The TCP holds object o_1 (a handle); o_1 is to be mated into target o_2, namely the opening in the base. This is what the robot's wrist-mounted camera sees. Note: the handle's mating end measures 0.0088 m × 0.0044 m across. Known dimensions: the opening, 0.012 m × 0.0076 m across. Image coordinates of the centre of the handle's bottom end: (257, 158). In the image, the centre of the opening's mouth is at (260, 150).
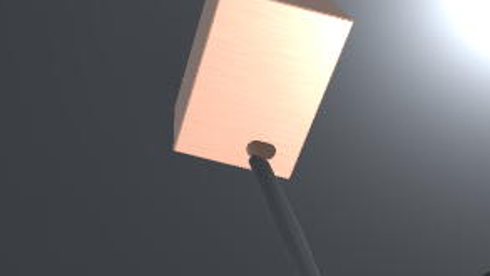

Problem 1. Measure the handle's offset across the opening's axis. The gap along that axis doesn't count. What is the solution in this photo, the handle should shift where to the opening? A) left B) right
B
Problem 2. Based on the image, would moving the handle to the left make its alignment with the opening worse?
Yes
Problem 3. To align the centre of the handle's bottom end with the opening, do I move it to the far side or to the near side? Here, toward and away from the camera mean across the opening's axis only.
near side
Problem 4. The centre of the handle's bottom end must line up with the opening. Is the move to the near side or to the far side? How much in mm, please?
near side, 3 mm
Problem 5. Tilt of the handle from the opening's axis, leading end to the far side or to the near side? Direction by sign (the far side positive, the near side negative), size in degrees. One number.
-0.1
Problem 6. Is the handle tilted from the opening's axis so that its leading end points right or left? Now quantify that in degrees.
left, 4.2 degrees
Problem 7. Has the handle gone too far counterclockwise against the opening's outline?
No
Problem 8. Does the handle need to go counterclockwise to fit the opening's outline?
Yes
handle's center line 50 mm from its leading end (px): (283, 218)
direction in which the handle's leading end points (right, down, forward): [0.01, -0.47, 0.88]
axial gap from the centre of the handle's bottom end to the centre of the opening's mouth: 0 mm
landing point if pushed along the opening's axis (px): (257, 158)
